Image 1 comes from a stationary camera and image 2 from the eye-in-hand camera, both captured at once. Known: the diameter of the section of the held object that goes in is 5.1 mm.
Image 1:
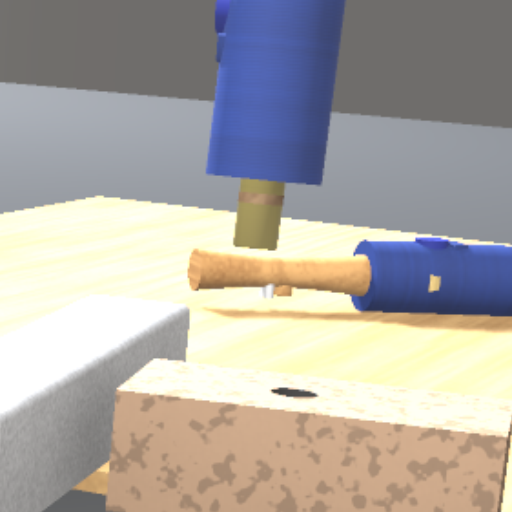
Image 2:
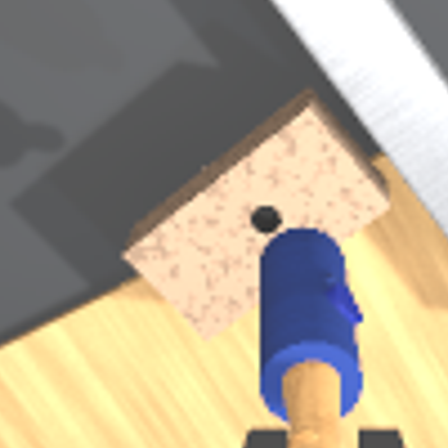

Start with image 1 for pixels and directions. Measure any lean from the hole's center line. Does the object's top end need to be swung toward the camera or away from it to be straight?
The top end needs to be swung toward the camera.
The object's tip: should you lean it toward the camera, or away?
away
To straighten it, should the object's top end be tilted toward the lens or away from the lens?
Toward the lens, 5 degrees.
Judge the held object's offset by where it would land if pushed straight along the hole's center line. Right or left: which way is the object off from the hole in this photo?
It's off to the left.
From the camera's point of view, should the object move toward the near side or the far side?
Toward the near side.
